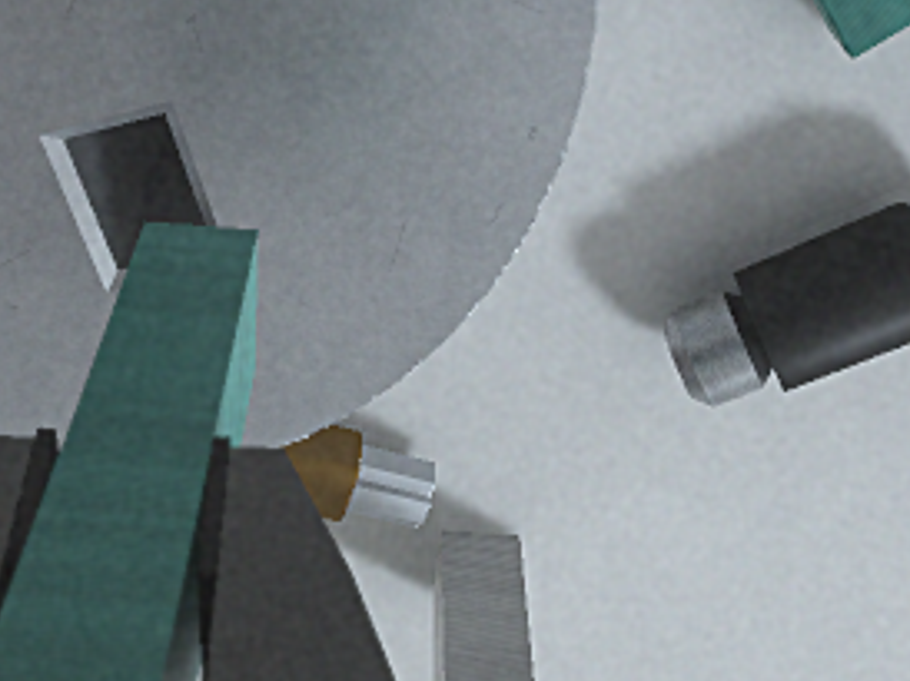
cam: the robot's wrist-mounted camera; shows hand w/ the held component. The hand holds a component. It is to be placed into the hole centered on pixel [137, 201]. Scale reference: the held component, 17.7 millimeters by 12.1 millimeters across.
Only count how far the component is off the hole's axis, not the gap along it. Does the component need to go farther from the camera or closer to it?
Farther from the camera, by 8.3 mm.
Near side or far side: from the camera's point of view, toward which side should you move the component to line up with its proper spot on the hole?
Far side
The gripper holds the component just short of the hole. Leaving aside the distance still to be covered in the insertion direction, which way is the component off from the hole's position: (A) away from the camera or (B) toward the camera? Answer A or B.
B
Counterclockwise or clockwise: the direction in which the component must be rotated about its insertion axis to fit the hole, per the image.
counterclockwise
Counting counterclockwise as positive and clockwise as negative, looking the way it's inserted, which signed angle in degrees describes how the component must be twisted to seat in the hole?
19°
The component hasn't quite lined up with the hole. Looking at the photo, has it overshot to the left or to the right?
It has overshot to the right.
